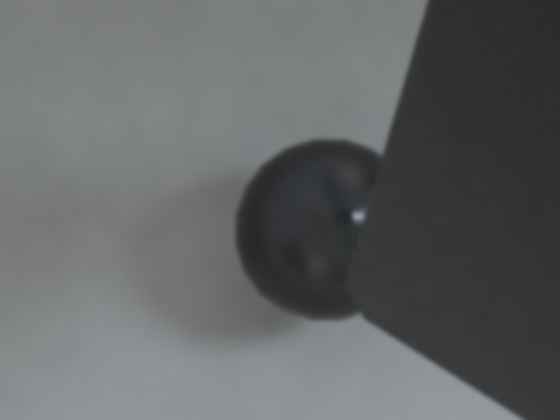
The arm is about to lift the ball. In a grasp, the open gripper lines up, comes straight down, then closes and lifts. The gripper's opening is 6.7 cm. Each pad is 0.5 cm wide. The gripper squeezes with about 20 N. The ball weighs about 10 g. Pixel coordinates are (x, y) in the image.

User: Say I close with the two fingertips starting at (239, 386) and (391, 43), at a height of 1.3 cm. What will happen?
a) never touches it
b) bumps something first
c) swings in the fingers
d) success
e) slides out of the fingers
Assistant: d
